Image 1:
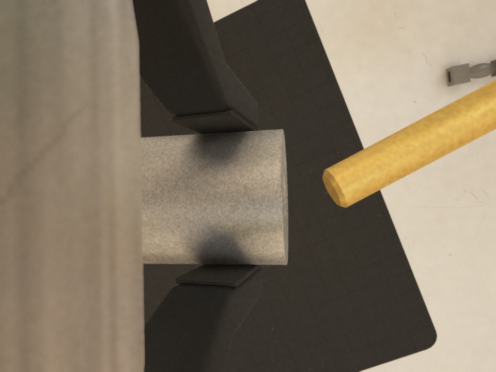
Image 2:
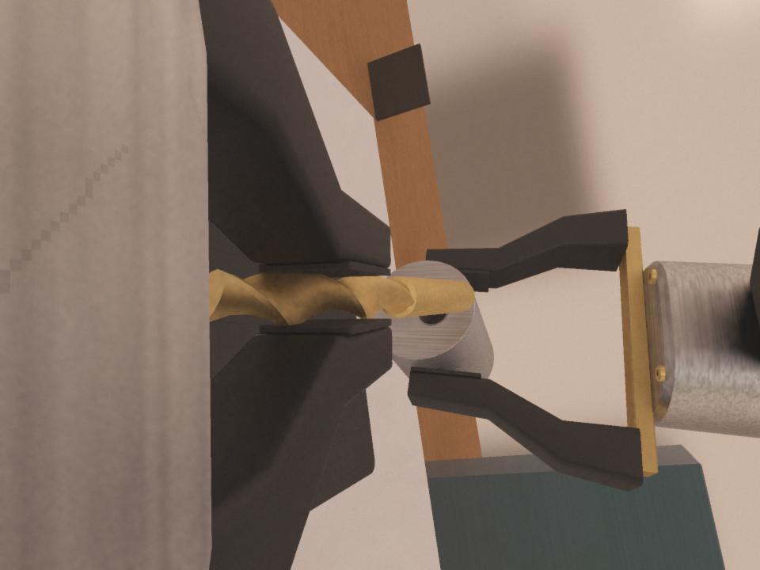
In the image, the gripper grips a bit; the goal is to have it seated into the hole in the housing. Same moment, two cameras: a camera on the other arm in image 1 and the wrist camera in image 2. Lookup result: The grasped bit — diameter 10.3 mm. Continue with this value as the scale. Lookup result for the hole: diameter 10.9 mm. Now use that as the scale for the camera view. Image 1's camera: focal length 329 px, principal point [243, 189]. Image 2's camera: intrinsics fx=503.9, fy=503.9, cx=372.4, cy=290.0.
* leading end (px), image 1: [331, 190]
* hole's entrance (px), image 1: [284, 194]
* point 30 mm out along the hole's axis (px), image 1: [397, 191]
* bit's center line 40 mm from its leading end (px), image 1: [480, 111]
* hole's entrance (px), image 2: [431, 309]
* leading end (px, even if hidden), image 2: [460, 296]
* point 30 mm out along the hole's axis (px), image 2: [409, 268]
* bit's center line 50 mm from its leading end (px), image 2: [394, 297]
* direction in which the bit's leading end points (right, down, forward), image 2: [0.47, 0.01, 0.88]
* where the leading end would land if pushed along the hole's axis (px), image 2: [466, 311]
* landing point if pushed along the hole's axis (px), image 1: [282, 192]

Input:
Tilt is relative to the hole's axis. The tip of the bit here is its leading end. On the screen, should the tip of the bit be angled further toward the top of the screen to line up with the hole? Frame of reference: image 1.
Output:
Yes

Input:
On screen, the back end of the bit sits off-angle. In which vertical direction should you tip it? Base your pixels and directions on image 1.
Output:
Down

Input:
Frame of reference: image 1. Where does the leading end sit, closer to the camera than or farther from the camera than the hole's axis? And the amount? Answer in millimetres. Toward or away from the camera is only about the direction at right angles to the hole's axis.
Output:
closer, 13 mm

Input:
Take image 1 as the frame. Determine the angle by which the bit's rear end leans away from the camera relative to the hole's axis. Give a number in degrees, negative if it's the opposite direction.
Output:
8

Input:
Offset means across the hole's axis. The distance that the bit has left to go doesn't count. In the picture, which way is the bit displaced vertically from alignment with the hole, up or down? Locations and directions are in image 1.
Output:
Up

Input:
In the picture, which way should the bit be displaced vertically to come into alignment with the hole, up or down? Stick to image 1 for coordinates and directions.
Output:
Down
